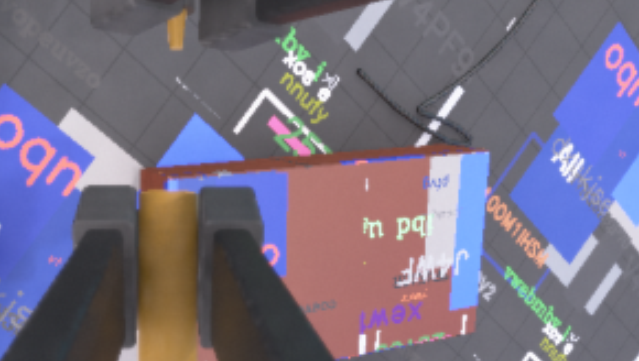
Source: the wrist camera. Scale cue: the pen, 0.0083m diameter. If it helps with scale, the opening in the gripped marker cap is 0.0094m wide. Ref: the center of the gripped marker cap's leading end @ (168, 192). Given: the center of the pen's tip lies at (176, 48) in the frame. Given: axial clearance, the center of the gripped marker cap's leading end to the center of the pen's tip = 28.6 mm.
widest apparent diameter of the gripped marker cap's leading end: 59 px
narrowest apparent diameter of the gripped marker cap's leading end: 6 px
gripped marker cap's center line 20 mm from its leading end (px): (167, 293)
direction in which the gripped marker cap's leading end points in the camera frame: [0.00, -1.00, 0.00]
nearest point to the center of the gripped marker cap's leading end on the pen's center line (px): (175, 192)
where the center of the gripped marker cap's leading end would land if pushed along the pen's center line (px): (168, 48)
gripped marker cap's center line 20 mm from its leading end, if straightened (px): (167, 293)
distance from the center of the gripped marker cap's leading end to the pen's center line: 1.5 mm
